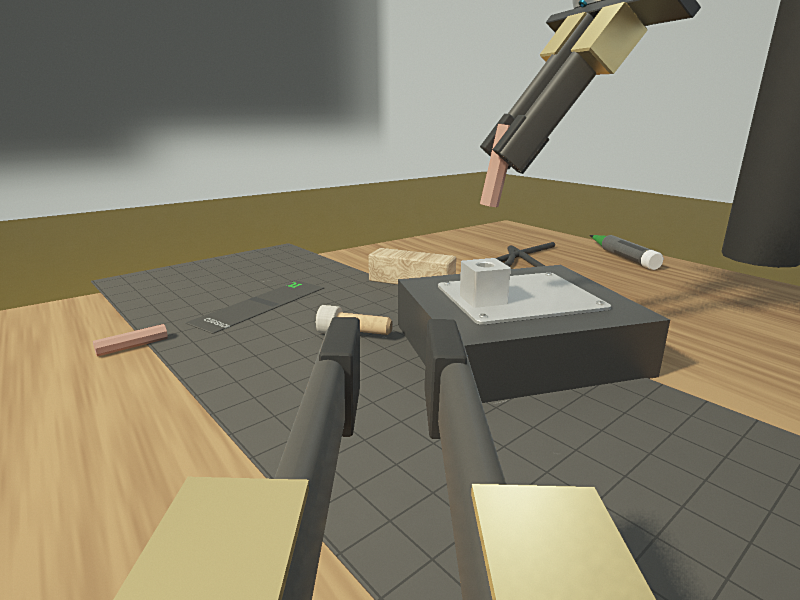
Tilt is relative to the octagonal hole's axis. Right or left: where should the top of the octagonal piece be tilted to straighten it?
left
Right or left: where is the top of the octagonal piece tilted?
right
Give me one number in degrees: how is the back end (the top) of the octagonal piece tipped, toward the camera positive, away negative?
-4°
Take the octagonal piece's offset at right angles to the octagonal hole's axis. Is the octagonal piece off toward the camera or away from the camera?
toward the camera
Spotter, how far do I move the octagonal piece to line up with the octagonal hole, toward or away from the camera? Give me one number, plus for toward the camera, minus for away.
-3.6 mm
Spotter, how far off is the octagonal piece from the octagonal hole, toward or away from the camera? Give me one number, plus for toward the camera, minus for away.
+3.6 mm
